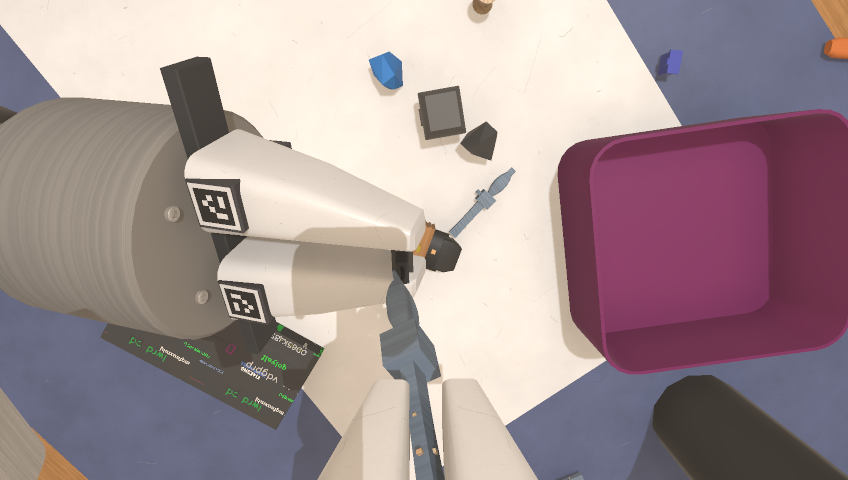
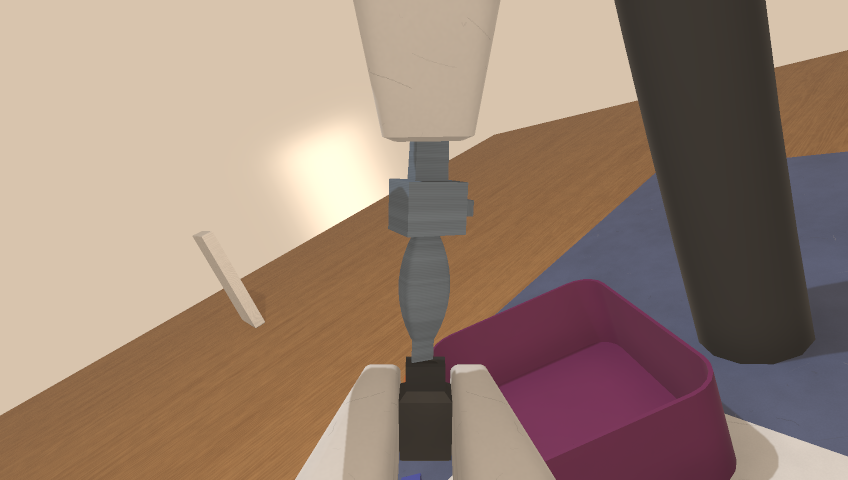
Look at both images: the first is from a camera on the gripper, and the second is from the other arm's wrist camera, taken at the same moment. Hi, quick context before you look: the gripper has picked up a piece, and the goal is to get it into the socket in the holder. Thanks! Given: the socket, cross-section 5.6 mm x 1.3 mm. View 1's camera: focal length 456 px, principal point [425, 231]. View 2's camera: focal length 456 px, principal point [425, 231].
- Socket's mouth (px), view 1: [402, 273]
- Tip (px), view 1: [396, 274]
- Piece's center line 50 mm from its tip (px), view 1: [420, 416]
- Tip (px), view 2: [421, 360]
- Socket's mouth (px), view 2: [425, 361]
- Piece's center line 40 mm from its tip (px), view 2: [428, 167]
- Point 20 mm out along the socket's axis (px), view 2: [425, 273]
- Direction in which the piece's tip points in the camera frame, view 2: [-0.03, 0.99, 0.16]
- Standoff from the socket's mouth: 1.4 mm
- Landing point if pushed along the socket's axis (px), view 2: [421, 366]
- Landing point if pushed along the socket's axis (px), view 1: [396, 271]
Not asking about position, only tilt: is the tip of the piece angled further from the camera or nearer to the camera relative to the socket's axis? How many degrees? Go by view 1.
Nearer, 2°
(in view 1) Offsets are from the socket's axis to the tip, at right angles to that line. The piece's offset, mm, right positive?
-1.9 mm
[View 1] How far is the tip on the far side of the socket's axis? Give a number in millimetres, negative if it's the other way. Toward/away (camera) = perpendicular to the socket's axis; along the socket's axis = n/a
-0.7
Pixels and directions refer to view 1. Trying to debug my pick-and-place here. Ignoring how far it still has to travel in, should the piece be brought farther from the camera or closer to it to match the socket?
Farther
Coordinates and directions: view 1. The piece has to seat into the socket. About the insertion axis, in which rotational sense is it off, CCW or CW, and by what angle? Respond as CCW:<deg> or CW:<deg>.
CCW:25
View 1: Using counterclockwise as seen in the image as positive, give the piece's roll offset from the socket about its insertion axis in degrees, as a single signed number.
25
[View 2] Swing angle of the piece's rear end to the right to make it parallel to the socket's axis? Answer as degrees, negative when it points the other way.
-2
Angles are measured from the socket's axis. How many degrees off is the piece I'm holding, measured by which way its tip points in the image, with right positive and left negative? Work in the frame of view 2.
-2°
